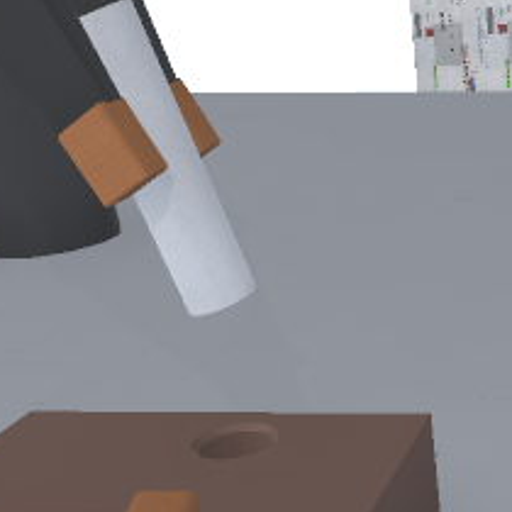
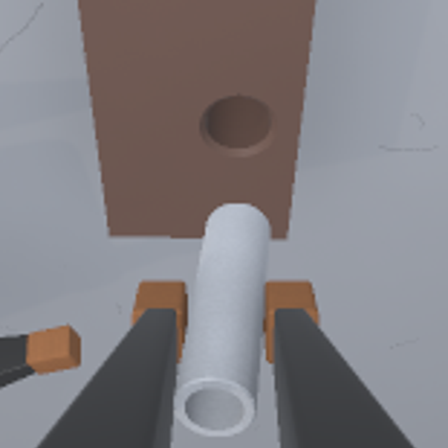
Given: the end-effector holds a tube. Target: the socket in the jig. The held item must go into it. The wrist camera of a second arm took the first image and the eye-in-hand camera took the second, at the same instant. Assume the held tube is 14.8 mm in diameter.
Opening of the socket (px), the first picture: (234, 440)
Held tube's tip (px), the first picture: (222, 299)
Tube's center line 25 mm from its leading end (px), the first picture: (169, 180)
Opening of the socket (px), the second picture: (238, 127)
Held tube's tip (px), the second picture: (238, 230)
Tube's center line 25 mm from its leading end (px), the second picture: (229, 298)
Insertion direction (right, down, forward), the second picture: [0.00, -0.79, 0.61]
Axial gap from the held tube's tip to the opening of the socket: 32 mm
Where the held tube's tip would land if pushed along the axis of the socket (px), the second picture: (237, 138)
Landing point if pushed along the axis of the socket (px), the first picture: (249, 440)
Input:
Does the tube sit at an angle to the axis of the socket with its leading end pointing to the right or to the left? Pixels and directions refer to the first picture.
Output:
Right
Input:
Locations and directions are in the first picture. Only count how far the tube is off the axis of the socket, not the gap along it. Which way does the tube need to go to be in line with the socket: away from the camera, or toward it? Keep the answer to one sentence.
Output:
It needs to go away from the camera.
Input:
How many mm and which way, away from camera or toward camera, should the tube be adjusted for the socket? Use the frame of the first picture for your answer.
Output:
2 mm away from the camera.
